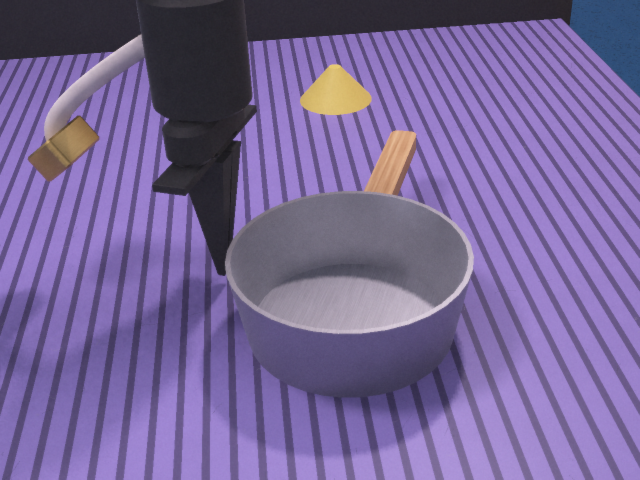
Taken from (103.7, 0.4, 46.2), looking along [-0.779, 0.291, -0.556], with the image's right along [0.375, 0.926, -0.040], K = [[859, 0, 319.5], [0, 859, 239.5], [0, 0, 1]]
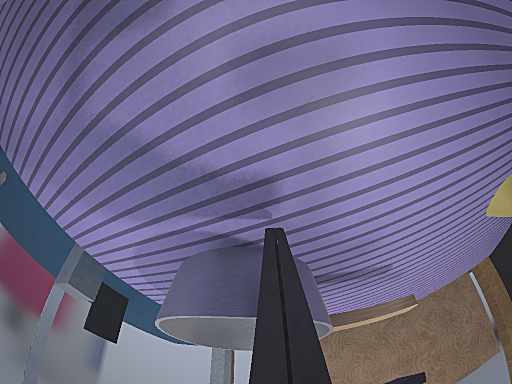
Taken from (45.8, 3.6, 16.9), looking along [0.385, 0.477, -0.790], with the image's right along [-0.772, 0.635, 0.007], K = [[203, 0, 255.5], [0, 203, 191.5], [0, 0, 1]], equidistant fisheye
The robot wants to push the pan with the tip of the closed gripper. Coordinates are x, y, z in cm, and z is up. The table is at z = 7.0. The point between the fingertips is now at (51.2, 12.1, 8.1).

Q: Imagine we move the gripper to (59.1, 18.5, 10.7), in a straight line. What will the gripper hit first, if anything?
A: The pan
